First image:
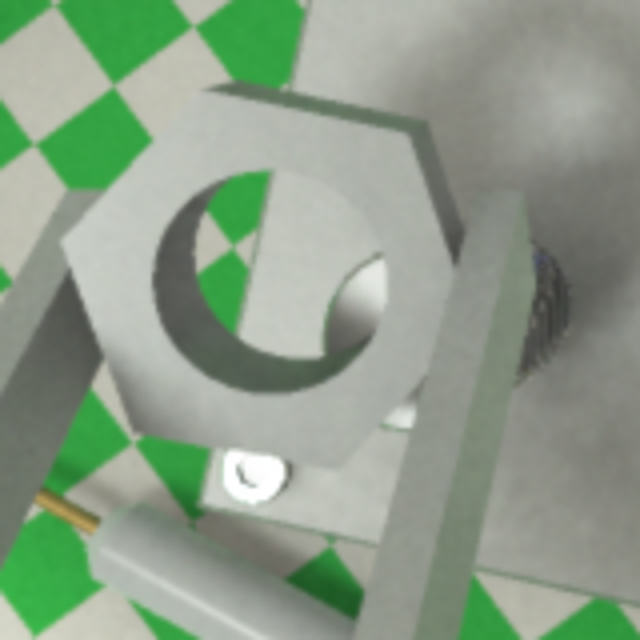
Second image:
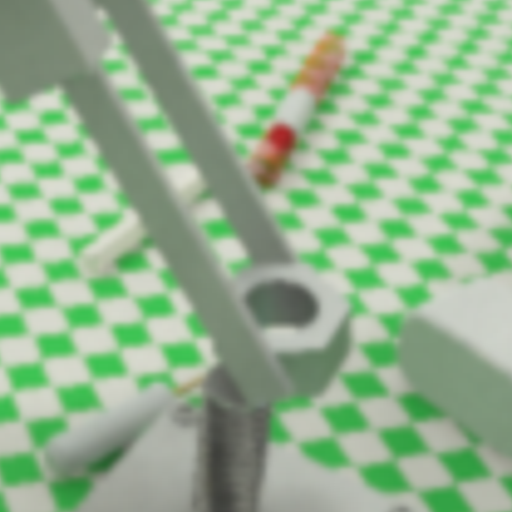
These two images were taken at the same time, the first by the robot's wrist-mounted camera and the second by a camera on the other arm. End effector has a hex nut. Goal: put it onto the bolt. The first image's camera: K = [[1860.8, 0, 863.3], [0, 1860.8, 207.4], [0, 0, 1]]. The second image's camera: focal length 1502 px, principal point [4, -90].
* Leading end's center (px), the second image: [281, 354]
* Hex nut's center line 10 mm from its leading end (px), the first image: [279, 275]
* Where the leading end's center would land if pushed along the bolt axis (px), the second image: [279, 369]
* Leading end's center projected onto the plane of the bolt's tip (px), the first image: [316, 253]
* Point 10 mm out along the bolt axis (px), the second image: [243, 343]
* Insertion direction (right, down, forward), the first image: [0.01, -0.03, 1.00]
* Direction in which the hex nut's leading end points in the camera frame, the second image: [0.10, 0.89, 0.45]
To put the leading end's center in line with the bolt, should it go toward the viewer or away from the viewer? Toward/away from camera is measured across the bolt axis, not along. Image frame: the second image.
Toward
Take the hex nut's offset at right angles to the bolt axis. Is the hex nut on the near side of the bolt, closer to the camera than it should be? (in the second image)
No
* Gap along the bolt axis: 3.9 mm
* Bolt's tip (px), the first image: [413, 341]
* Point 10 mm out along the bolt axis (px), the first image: [381, 354]
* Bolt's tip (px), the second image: [238, 382]
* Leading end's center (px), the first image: [302, 256]
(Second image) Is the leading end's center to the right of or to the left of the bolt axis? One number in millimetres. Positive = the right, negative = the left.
+8.3
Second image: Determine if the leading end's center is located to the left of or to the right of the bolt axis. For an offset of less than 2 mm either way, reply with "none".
Right
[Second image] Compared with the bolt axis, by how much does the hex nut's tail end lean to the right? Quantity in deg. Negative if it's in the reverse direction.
-6.0
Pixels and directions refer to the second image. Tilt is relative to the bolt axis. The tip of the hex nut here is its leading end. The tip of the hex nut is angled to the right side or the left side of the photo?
It is angled to the right side.
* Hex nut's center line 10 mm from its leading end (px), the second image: [281, 318]
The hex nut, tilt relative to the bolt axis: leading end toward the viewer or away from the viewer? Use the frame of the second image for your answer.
Away
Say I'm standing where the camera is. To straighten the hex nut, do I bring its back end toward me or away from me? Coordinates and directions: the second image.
Away
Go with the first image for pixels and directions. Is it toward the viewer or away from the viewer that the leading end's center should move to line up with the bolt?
Toward
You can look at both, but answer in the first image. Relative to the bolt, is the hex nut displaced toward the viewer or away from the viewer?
Away from the viewer
